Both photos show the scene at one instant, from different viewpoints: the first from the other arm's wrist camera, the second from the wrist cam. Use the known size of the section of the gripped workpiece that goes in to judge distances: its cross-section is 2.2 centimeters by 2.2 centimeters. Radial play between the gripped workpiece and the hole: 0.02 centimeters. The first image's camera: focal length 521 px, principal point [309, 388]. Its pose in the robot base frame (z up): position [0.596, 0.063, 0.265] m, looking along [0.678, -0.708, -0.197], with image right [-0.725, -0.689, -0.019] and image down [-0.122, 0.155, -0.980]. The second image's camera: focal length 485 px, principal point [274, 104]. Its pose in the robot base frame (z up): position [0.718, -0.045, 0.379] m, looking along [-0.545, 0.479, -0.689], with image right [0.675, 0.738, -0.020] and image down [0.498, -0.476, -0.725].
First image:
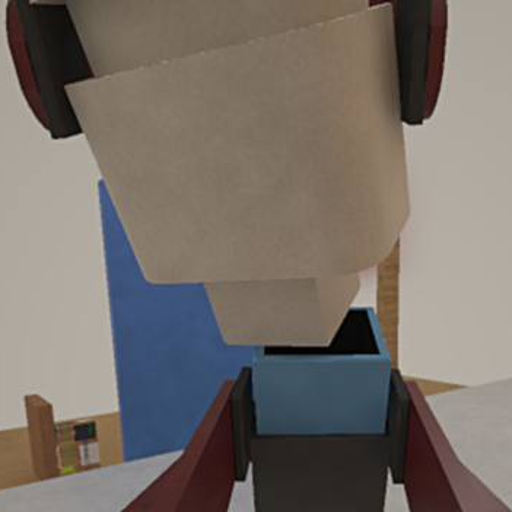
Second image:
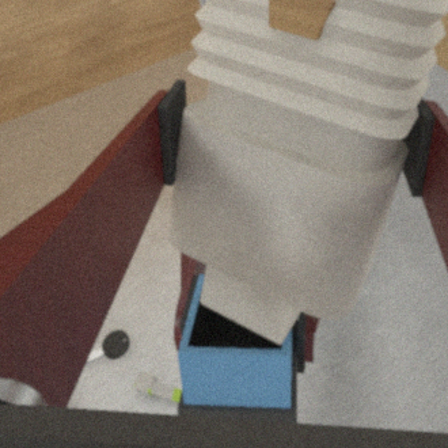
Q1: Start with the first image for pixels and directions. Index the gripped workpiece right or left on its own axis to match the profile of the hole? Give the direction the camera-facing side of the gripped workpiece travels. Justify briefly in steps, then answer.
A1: Across its leading end, its midline runs from [251, 318] to [344, 317]
Matched to the hole, that would run from [246, 327] to [346, 307]
So it's rolled about 22° left
Answer: Right
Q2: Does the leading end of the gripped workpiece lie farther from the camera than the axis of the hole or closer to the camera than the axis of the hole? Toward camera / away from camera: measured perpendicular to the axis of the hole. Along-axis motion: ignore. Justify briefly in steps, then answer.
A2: The first image: leading end at [296, 317], hole at [319, 330]
The second image: leading end at [259, 297], hole at [239, 310]
Let g be the gap along the axis, d the offset away from the first image's camera, and s the offset to the right in the first image
s ≈ -4.9 mm
In the first image it looks 2.5 mm out along the axis: 0.9 g + 0.43 d + 0.01 s = 2.5
In the second image it looks 2.6 mm out along the axis: 0.7 g - 0.7 d + 0.14 s = 2.6
Solving: g = 3.4 mm, d = -1.3 mm
Answer: Closer
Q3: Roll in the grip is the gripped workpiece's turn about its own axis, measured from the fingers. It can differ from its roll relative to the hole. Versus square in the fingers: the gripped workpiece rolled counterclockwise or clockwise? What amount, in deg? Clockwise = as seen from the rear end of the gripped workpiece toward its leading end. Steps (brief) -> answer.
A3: Across its leading end, its midline runs from [251, 318] to [344, 317]
Square in the fingers, that would run from [246, 327] to [346, 307]
So it's rolled about 21° clockwise
Answer: 21 deg clockwise
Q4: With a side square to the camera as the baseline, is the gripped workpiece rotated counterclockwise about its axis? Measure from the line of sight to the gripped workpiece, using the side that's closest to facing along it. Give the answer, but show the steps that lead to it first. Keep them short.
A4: Across its leading end, its midline runs from [251, 318] to [344, 317]
Square to the camera, that would run from [246, 330] to [345, 305]
So it's rolled about 28° clockwise
Answer: No
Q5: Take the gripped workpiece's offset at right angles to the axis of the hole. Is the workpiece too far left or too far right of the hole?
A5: left
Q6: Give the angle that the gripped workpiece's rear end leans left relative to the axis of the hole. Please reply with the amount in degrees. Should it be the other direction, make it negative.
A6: 12
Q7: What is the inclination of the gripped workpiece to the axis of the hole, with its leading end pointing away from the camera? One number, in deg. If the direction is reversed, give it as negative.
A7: 4
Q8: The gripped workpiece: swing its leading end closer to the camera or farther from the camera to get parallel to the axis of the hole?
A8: Closer
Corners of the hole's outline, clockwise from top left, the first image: [268, 309], [366, 309], [380, 355], [263, 355]
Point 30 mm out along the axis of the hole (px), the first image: [322, 178]
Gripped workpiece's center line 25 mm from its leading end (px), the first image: [265, 194]
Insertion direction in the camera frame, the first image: [-0.01, 0.85, 0.53]
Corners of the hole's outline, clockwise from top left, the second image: [204, 278], [285, 280], [281, 349], [186, 346]
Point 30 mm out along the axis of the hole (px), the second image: [233, 213]
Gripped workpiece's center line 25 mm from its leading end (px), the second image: [278, 214]
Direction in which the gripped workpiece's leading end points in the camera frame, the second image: [-0.20, 0.92, 0.33]
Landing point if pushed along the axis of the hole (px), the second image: [259, 308]
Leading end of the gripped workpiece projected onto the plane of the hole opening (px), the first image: [296, 332]
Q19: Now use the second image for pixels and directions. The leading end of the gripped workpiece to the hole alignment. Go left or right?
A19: Left
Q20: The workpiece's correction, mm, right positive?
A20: -5.1 mm
